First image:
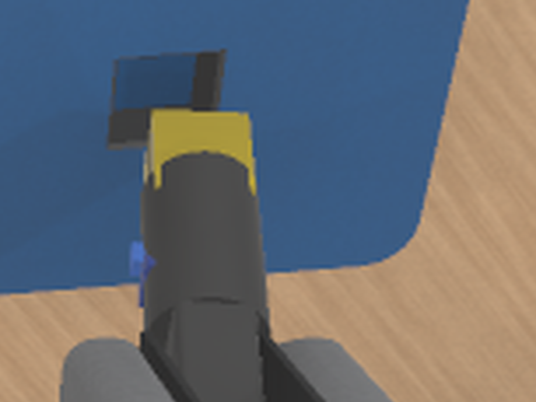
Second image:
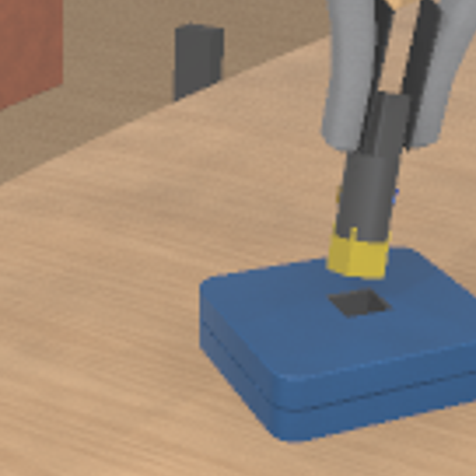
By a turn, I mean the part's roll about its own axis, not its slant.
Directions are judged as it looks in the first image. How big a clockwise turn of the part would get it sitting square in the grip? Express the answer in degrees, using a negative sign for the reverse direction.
8
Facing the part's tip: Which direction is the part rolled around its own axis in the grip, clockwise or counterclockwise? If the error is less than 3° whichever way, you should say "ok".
clockwise
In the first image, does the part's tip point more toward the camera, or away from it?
away
